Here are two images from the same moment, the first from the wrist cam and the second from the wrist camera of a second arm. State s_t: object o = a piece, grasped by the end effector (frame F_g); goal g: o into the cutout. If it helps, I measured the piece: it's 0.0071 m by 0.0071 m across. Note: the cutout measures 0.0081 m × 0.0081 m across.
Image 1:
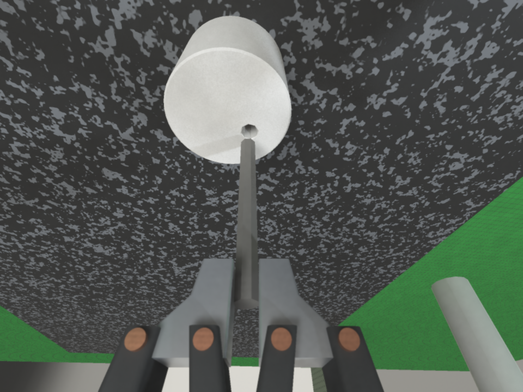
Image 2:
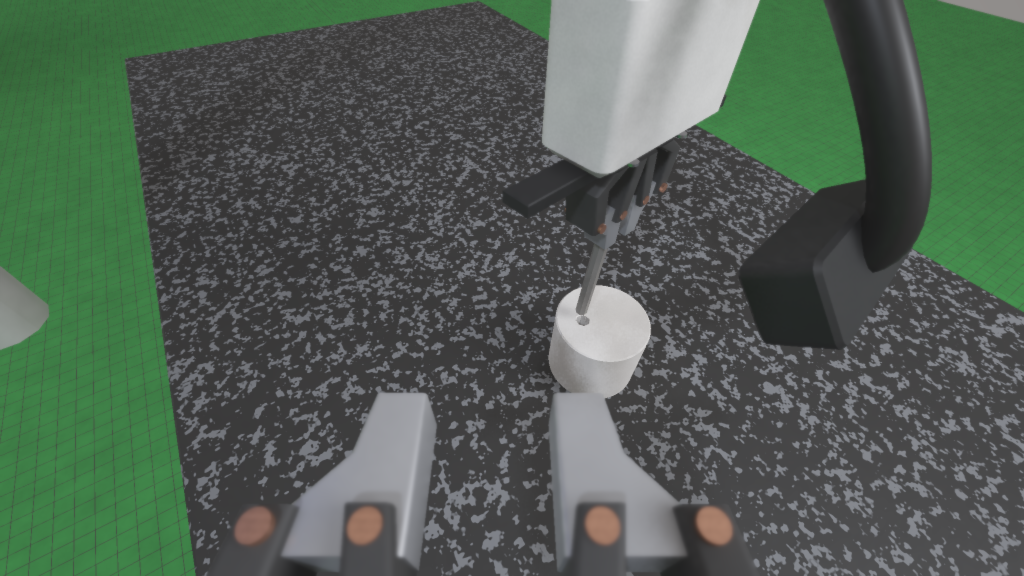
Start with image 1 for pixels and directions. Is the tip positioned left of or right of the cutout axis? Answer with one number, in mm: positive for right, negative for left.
-0.6

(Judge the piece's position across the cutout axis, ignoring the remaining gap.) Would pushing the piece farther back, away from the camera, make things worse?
Yes

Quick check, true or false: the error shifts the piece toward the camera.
False

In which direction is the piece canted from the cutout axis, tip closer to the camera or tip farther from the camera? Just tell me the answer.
Farther

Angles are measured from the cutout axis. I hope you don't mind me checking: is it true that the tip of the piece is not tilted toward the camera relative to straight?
Yes

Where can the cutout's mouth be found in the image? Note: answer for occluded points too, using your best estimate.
[249, 132]

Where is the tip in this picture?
[248, 144]

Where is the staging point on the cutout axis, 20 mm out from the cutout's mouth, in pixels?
[248, 156]

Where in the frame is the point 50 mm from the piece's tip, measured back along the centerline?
[247, 219]

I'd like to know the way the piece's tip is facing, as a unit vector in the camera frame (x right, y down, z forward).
[-0.03, -0.70, 0.72]

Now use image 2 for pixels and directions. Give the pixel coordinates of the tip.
[581, 310]

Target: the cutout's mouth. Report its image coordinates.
[582, 320]

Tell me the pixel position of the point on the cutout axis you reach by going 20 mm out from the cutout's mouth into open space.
[587, 300]

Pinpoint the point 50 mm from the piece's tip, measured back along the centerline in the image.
[597, 258]

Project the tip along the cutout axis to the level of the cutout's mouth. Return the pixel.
[579, 316]

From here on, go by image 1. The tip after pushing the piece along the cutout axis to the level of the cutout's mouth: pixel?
[248, 137]
